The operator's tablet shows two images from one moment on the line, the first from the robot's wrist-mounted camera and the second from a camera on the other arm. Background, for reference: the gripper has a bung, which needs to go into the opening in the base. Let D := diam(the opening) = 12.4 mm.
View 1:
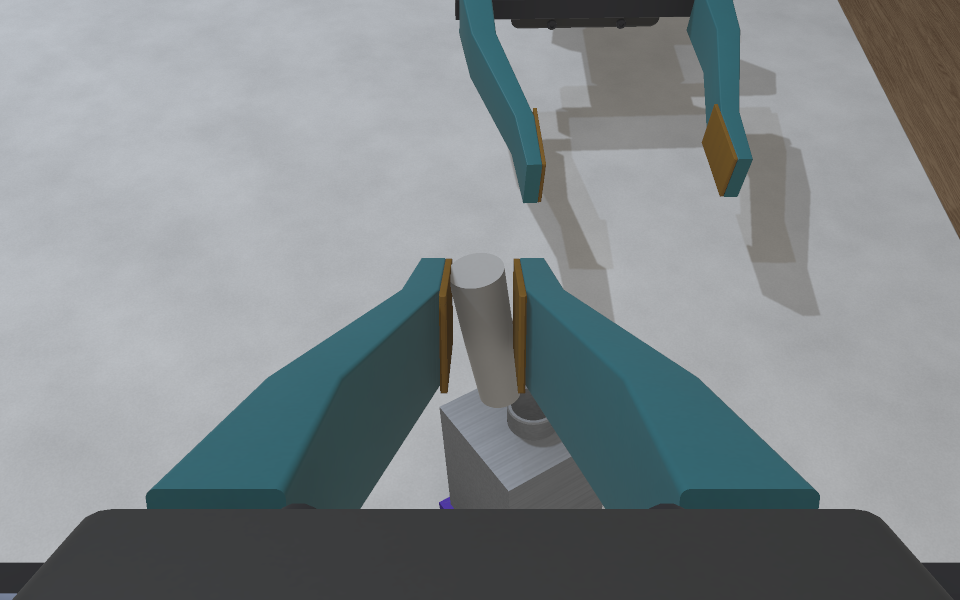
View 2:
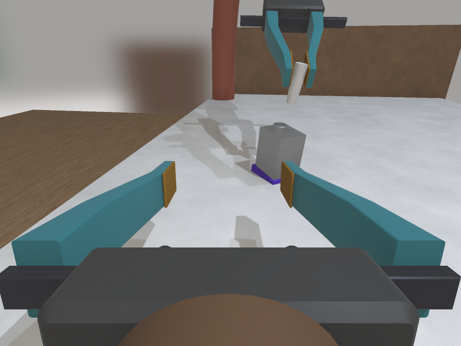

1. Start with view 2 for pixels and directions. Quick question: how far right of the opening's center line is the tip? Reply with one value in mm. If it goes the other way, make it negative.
7
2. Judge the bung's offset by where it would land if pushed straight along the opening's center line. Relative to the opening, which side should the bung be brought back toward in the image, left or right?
Left
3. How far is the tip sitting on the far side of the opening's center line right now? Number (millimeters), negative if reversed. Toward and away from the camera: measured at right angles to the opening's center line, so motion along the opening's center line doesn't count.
15
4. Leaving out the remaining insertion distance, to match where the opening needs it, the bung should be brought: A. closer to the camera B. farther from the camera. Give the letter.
A
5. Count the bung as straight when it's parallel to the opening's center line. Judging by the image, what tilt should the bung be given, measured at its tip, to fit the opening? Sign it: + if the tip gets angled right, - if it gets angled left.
6°
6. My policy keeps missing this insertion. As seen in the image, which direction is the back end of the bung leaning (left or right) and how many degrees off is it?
Right, 6 degrees
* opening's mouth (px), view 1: (533, 403)
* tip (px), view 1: (500, 392)
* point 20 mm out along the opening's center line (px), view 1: (532, 351)
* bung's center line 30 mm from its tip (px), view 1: (482, 302)
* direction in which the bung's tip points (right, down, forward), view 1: [0.15, 0.76, 0.63]
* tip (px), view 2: (290, 102)
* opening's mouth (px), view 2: (280, 124)
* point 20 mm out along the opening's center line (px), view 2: (283, 105)
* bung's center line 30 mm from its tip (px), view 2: (299, 73)
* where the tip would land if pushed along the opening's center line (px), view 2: (287, 120)
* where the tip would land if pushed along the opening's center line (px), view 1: (502, 443)
